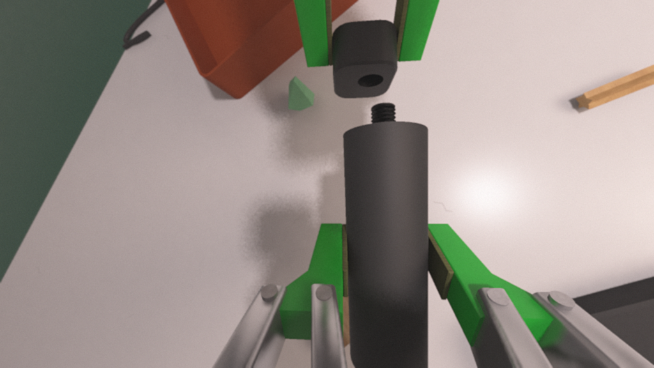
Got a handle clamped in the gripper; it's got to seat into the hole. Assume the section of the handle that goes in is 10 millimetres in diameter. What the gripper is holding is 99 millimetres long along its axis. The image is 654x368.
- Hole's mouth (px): x=370, y=81
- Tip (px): x=383, y=106
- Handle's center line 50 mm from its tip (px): x=385, y=229
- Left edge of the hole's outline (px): x=357, y=82
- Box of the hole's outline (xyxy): [357, 74, 383, 87]
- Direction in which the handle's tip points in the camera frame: [-0.01, -1.00, 0.03]
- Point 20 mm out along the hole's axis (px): x=371, y=127
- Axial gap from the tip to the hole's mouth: 12.2 mm
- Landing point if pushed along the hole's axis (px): x=382, y=77
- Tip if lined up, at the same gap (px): x=371, y=109
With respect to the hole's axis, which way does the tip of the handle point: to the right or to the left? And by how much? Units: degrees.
Right, 1°
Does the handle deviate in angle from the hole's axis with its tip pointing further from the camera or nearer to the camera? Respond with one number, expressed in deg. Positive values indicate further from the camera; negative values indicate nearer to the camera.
0
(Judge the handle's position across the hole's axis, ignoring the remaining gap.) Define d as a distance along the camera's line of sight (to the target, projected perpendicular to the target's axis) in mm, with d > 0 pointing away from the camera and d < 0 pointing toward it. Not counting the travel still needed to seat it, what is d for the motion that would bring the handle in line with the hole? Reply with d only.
1.3
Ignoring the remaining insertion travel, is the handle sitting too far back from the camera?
No.
